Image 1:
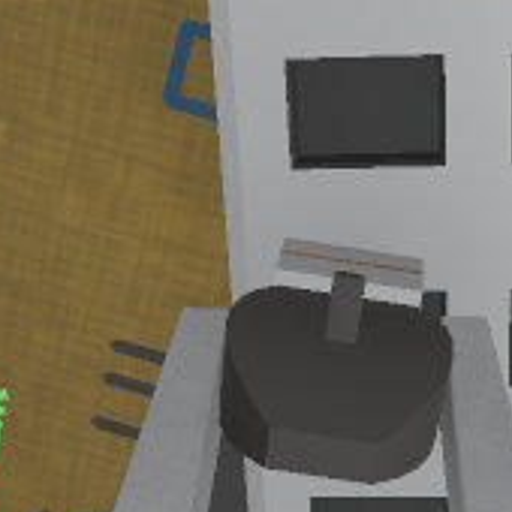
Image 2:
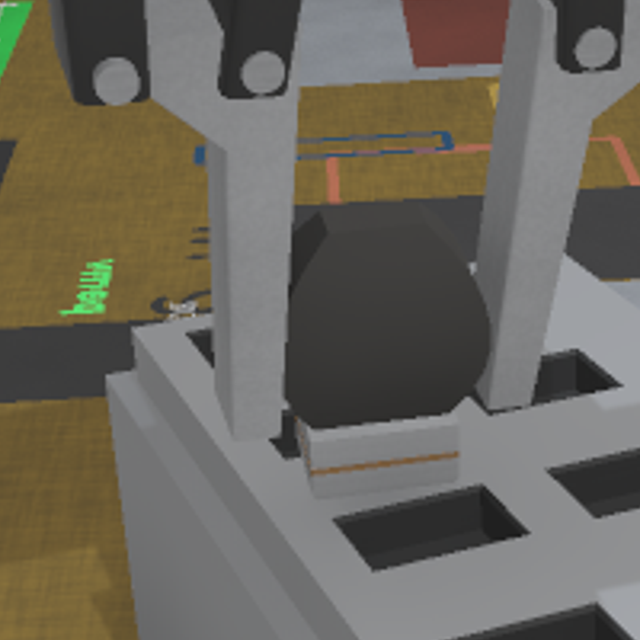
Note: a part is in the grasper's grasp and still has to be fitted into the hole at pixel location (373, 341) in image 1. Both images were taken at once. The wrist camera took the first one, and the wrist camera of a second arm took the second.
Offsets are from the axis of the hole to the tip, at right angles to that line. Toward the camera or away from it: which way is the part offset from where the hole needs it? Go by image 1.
Toward

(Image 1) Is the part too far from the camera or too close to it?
Too close to the camera, by 9.7 mm.

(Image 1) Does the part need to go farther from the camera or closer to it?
Farther from the camera, by 9.7 mm.

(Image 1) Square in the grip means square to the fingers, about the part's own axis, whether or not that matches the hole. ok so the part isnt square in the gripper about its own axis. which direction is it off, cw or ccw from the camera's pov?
cw

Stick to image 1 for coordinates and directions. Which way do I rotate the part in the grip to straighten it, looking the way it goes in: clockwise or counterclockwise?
counterclockwise

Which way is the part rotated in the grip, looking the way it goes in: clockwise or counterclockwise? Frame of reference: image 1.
clockwise

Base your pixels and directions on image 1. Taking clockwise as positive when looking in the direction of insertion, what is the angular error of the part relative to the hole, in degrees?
11°

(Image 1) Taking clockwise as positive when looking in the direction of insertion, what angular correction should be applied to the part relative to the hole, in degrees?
-11°

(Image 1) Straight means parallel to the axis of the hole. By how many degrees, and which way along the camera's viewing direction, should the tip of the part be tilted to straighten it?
10° away from the camera

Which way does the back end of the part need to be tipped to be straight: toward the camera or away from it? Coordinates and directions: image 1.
The back end needs to be tipped toward the camera.

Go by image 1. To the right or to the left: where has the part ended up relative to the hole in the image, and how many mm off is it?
To the left, 4.5 mm

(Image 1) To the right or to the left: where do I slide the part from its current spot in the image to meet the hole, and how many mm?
To the right, 4.5 mm

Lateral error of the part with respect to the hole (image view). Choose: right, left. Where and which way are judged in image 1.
Left
